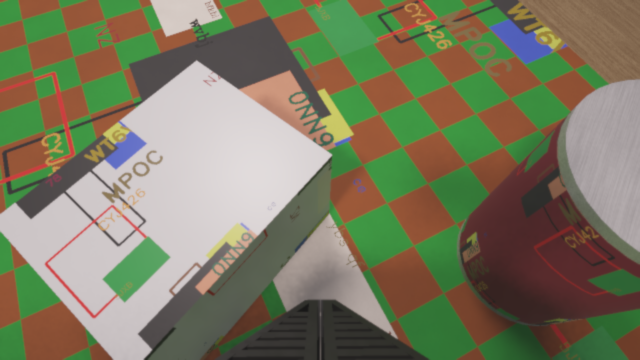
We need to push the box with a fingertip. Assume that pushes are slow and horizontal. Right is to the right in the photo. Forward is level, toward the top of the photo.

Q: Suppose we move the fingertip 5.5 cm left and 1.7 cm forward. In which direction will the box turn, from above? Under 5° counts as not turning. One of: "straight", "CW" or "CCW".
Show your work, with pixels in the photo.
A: The push goes from (320, 317) to (183, 272).
In the photo, it goes mostly left.
The center of mass is at (195, 217). Projected to the push's height, it's at (175, 193).
The push's line passes below the center of mass.
Pushing left, below the center of mass, turns it clockwise.
Answer: CW

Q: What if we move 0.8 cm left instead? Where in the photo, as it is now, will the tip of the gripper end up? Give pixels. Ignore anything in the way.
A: (299, 317)
